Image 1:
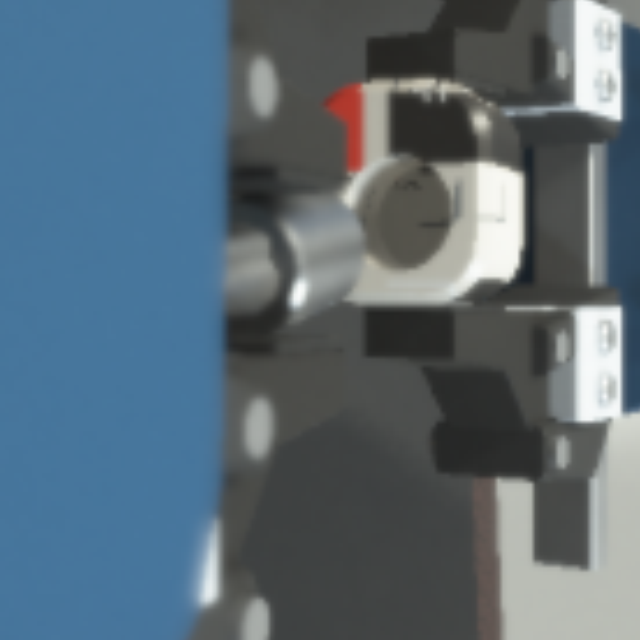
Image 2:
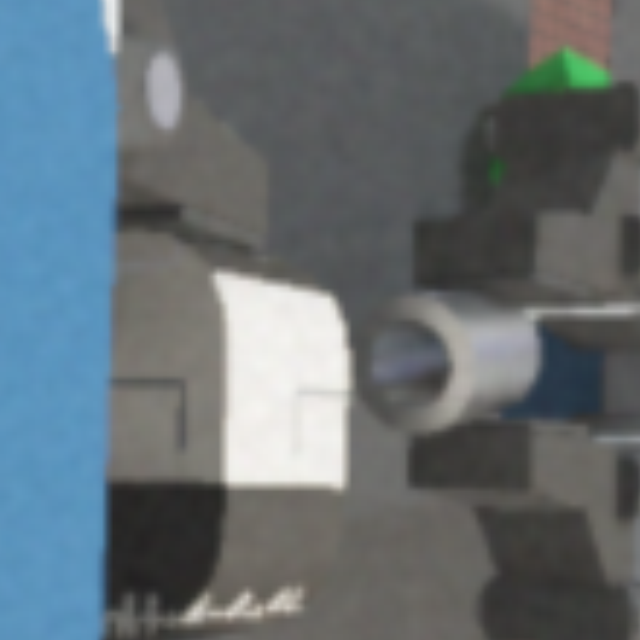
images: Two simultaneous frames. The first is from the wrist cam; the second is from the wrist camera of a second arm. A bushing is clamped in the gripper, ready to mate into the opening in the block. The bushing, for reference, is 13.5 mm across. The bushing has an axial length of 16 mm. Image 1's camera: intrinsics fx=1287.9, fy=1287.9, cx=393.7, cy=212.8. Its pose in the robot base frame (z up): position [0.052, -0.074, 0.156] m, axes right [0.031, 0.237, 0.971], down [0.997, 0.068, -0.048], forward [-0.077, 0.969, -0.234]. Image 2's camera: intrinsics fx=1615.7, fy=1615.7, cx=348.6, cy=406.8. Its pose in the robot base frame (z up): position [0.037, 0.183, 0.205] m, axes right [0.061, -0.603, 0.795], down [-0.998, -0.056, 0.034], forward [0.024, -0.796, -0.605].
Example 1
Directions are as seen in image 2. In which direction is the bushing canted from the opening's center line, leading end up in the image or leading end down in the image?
down
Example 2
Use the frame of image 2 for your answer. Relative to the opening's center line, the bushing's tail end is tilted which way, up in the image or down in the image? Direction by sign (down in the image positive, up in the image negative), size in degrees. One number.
-10
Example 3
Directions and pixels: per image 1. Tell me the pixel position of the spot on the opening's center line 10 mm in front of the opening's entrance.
[369, 208]
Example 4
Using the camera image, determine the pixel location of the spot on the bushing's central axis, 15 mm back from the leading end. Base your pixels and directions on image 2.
[478, 351]
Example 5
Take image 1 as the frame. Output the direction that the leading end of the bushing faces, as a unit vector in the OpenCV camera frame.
[0.35, -0.11, 0.93]
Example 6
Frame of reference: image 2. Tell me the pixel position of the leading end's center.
[411, 365]
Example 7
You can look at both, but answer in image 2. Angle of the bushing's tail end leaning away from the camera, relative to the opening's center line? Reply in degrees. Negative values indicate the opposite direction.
2
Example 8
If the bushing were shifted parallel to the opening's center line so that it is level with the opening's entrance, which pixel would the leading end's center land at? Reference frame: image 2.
[234, 337]
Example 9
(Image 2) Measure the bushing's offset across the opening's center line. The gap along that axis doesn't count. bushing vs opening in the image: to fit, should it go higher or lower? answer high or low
low
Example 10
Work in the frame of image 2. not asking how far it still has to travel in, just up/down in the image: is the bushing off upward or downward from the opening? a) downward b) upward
b
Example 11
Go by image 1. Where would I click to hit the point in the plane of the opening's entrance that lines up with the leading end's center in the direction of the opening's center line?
[401, 256]
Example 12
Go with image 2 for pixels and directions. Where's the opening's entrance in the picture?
[226, 405]
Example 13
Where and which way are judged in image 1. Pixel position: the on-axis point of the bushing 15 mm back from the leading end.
[240, 268]
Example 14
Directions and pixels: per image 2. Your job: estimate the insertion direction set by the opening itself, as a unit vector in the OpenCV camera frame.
[-0.51, -0.05, -0.86]
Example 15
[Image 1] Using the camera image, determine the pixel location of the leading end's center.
[305, 247]
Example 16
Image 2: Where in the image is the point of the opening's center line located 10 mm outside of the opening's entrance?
[293, 411]
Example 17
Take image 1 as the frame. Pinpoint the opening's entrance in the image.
[397, 213]
